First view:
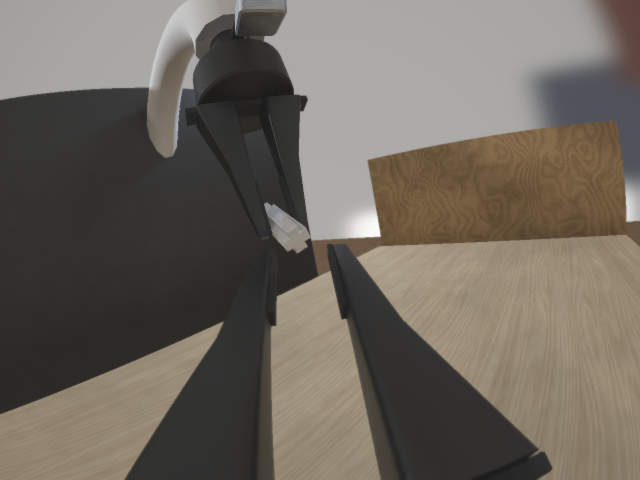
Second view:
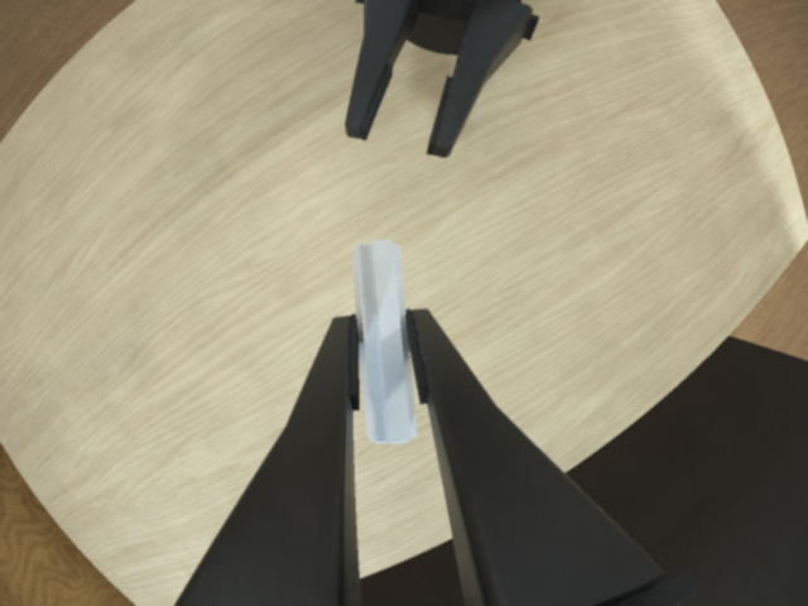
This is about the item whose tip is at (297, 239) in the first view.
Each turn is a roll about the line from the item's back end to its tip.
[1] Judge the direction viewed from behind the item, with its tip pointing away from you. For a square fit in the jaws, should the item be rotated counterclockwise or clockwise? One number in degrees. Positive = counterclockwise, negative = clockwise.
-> 19.6

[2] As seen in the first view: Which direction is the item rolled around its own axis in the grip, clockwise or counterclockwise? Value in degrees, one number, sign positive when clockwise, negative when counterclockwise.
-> -19.6

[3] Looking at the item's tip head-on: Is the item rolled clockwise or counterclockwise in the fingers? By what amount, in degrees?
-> 19.6 degrees counterclockwise
